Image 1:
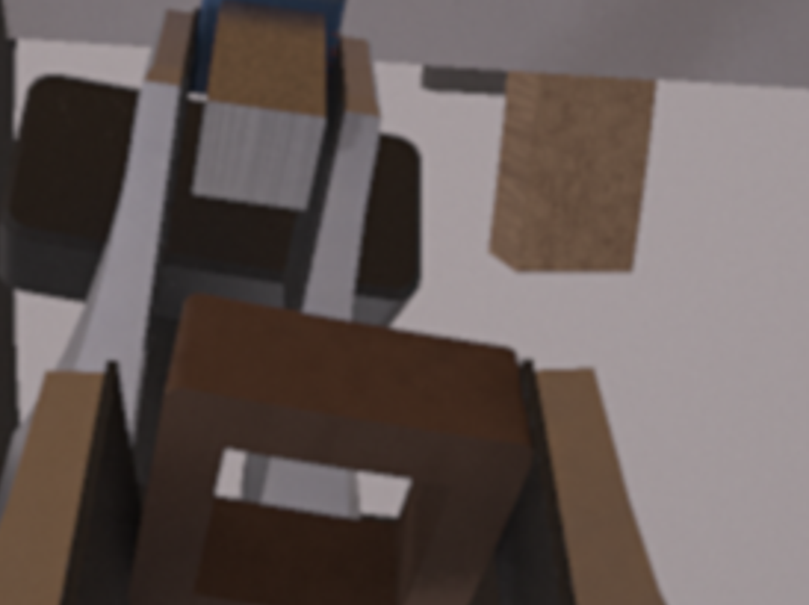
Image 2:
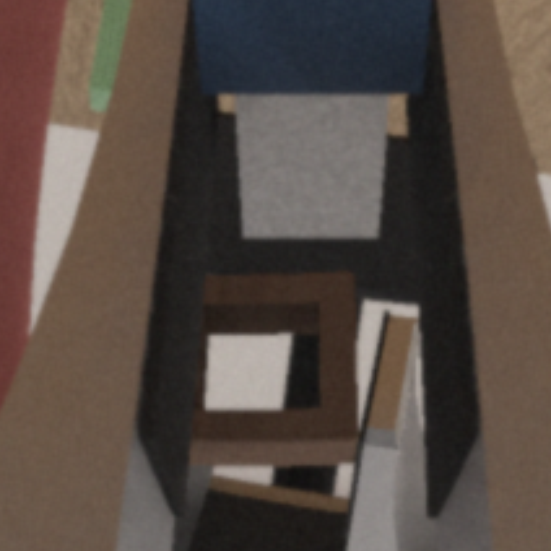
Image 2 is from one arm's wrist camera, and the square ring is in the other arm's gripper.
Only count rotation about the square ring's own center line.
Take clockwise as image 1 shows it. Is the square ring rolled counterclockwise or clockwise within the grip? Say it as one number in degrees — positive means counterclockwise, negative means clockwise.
-12
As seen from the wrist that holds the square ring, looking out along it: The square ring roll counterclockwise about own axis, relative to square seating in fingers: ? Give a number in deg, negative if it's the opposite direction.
-12
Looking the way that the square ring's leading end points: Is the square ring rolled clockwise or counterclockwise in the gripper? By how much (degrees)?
clockwise, 12 deg
